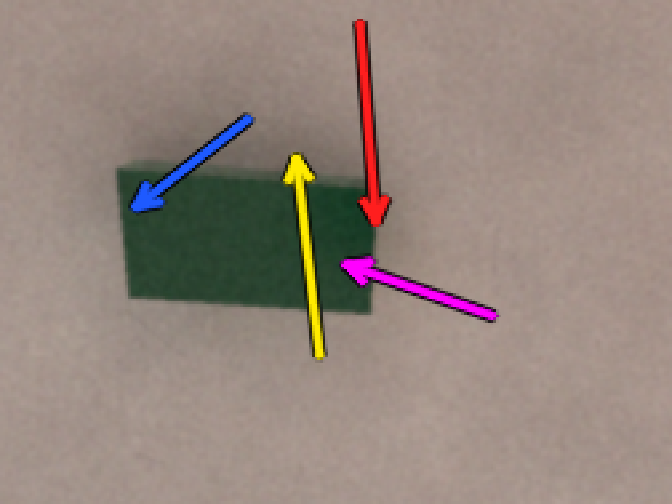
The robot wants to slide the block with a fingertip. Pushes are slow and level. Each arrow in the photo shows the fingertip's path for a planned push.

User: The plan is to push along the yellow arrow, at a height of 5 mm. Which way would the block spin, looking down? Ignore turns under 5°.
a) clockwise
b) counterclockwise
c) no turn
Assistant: b
